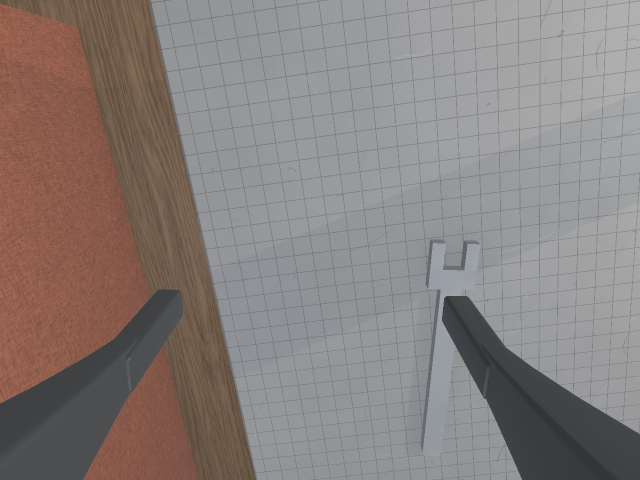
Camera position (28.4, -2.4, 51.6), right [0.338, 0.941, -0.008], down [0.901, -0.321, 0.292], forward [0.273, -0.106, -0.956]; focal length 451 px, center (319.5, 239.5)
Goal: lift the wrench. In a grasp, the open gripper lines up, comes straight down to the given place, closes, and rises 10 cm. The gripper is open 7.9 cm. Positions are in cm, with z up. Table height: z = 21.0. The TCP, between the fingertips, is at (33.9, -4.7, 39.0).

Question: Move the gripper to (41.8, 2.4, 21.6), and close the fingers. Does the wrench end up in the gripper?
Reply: Yes
